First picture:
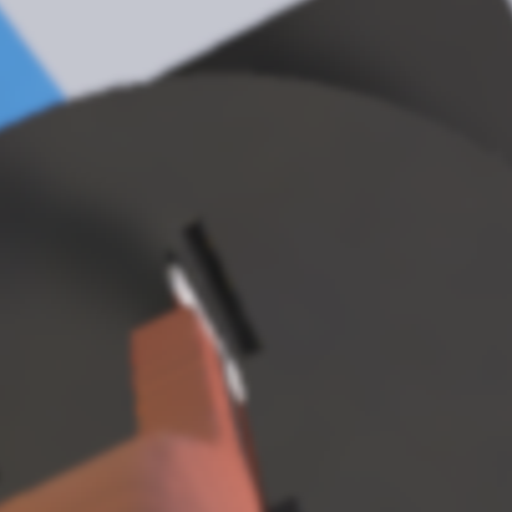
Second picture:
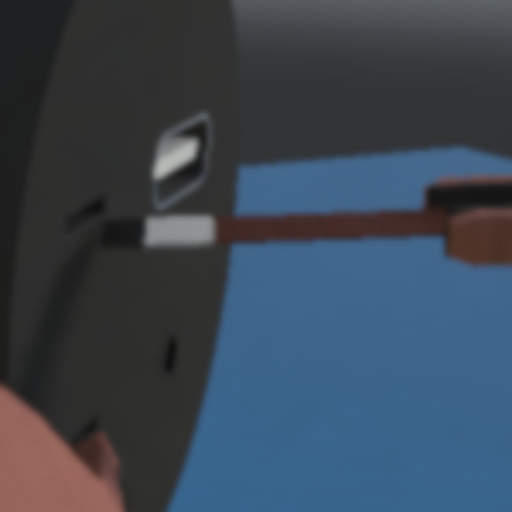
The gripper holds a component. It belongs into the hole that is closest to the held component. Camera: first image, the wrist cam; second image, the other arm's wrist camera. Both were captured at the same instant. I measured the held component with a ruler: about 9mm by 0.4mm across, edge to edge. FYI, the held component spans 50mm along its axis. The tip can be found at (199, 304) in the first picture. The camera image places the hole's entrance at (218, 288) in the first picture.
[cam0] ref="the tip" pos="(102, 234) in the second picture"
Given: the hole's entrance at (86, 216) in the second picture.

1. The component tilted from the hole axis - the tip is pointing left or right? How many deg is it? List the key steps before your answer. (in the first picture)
Tip at (199, 304)
10 mm back along its center line: (208, 346)
If it were straight, that would be at (176, 312)
The difference has a component of 30.7 px right
At about 14.91 px/mm, that's 30.7 / 14.91 = 2.1 mm
Its back end leans asin(2.1 / 10) = 12° that way, so its tip points left
So: Left, 12 degrees
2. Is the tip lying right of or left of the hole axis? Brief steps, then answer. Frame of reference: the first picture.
Tip at (199, 304), hole at (218, 288)
Gap along the axis ≈ 1.5 mm
Pushed straight in, it lands at (202, 303)
Its miss has a component of 15.7 px left
Scale that way ≈ 13.97 px/mm
Offset = 15.7 / 13.97 = 1.1 mm
So: Left
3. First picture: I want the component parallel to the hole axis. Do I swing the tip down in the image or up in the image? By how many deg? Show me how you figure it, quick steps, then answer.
Tip at (199, 304)
10 mm back along its center line: (208, 346)
If it were straight, that would be at (176, 312)
The difference has a component of 34.0 px down in the image
At about 15.05 px/mm, that's 34.0 / 15.05 = 2.3 mm
Its back end leans asin(2.3 / 10) = 13° that way, so its tip points up in the image
So: Down, 13 degrees
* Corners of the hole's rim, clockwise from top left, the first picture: (177, 229), (196, 219), (259, 347), (240, 356)
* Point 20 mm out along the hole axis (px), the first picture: (171, 301)
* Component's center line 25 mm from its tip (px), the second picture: (381, 224)
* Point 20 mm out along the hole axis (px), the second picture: (303, 243)
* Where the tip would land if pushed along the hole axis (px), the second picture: (87, 232)
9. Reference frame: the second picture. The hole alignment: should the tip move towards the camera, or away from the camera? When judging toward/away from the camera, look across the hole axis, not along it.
Towards
